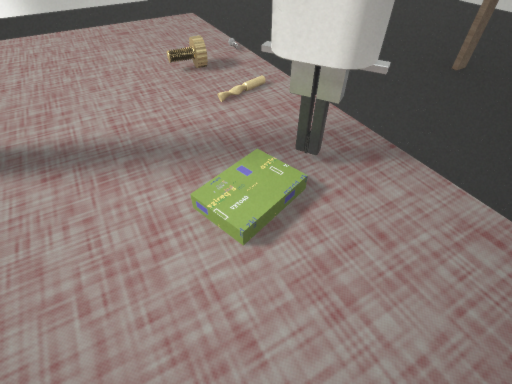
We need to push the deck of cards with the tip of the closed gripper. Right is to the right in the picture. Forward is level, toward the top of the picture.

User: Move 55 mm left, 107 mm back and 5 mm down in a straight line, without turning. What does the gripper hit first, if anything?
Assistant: The deck of cards
